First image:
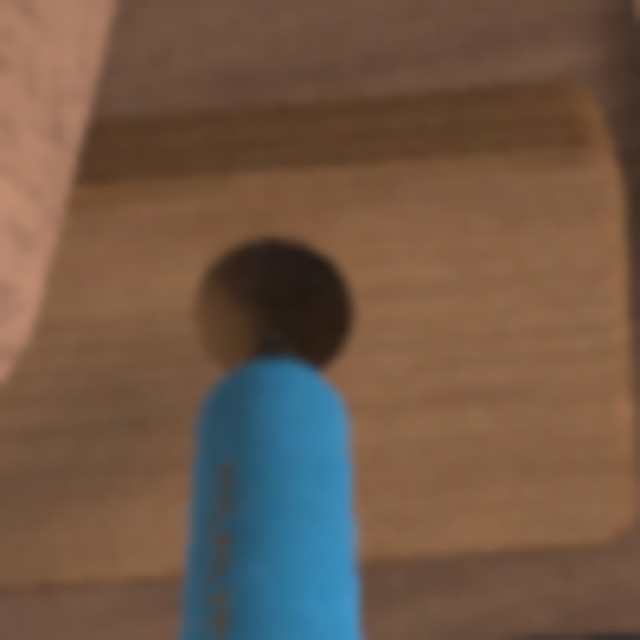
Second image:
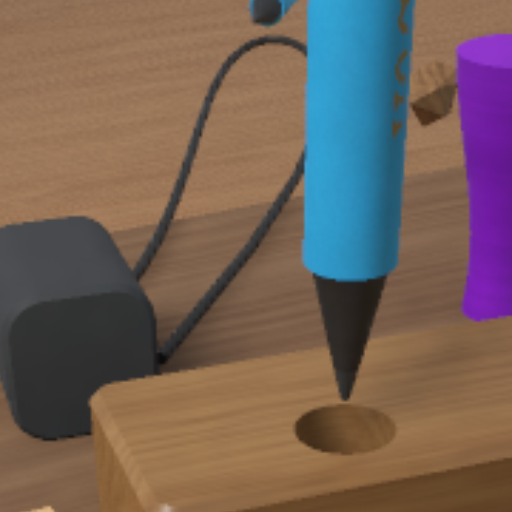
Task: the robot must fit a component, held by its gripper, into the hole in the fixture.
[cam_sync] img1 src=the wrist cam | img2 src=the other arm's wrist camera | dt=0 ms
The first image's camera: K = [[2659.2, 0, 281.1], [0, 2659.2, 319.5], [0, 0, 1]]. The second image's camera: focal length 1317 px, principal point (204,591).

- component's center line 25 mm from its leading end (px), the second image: (350,252)
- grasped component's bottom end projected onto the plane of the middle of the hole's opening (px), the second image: (344,427)
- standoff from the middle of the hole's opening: 0.5 cm
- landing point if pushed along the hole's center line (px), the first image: (273,317)
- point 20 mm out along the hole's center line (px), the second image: (348,316)

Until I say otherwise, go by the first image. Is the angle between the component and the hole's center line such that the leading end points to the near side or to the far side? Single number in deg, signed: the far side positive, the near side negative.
1
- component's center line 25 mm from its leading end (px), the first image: (272,436)
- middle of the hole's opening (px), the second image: (345,428)

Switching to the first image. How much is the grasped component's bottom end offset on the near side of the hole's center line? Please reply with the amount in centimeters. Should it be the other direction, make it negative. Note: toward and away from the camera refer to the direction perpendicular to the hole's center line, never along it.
0.0
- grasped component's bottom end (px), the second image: (344,398)
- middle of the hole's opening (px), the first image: (273,313)
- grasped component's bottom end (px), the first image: (273,337)
